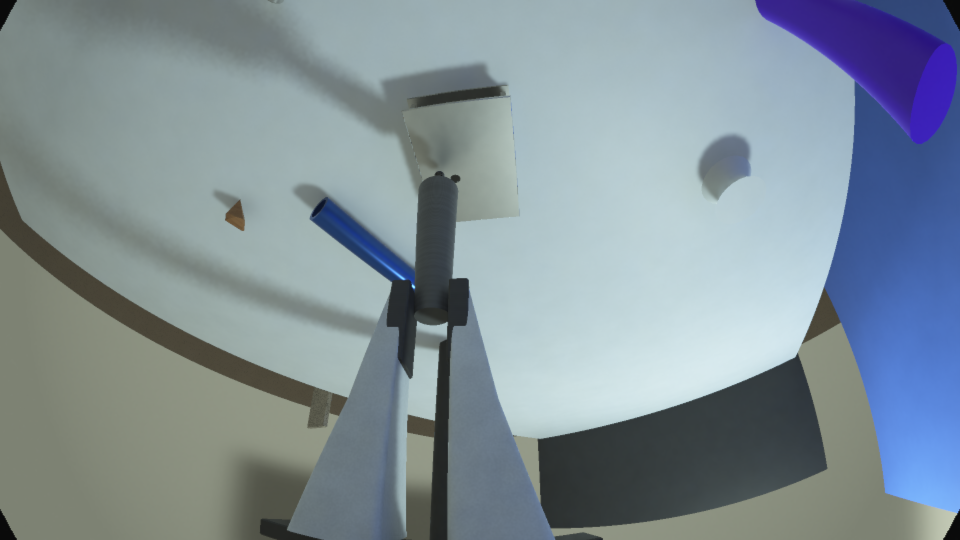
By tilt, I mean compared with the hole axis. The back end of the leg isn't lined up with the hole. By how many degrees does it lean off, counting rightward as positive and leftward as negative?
+3°
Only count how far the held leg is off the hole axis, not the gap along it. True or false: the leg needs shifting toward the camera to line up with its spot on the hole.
False
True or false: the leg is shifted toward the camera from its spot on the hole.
True
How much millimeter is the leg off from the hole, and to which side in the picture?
9.8 mm to the left
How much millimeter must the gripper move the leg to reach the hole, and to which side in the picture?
9.8 mm to the right
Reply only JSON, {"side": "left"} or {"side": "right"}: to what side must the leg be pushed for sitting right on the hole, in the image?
{"side": "right"}
